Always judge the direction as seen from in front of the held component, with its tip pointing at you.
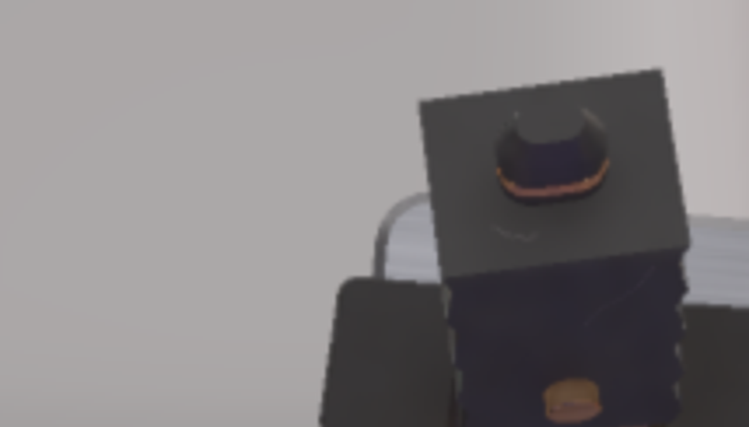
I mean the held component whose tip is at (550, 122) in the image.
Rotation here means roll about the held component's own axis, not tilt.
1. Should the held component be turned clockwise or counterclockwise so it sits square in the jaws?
Clockwise
